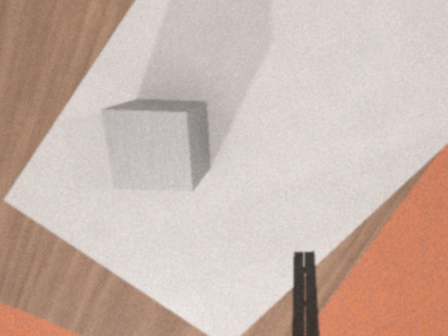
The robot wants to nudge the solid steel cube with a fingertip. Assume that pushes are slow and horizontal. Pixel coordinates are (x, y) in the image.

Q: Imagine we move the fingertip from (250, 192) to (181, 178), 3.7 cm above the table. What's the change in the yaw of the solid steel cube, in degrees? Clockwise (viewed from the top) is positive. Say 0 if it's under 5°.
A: 12
